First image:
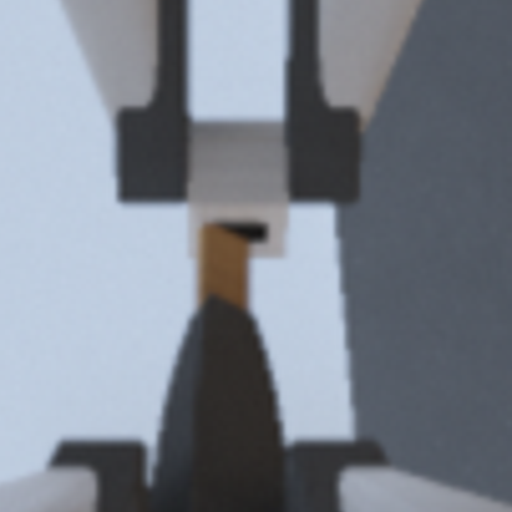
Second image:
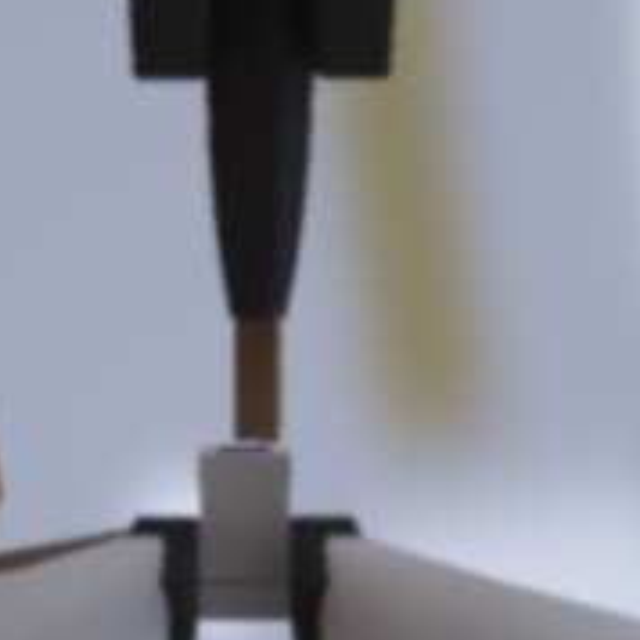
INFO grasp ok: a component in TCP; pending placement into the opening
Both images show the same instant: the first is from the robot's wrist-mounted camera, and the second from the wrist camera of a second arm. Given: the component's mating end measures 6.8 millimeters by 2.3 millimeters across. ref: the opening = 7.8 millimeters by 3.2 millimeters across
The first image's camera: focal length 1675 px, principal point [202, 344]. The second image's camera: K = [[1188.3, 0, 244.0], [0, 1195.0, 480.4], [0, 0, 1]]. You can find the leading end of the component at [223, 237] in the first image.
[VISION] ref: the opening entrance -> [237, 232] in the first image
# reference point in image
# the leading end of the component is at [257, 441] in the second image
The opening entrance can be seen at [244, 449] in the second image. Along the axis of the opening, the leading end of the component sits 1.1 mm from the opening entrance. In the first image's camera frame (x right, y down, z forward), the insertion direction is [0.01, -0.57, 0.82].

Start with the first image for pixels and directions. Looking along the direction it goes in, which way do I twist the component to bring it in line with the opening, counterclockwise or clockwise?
Twist it 32° counterclockwise.
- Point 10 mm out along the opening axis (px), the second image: [244, 377]
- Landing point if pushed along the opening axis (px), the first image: [223, 232]
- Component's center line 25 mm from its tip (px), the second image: [258, 257]

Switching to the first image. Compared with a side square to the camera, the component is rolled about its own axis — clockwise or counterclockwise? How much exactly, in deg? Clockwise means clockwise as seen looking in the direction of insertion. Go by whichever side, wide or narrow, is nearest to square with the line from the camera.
31 degrees clockwise

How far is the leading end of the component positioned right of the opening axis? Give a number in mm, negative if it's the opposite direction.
-1.8

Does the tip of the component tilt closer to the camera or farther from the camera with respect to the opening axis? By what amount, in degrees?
3 degrees closer

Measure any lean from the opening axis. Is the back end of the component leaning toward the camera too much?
No
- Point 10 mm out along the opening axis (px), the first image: [238, 275]
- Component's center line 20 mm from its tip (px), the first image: [222, 334]
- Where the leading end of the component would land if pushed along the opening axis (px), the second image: [257, 449]
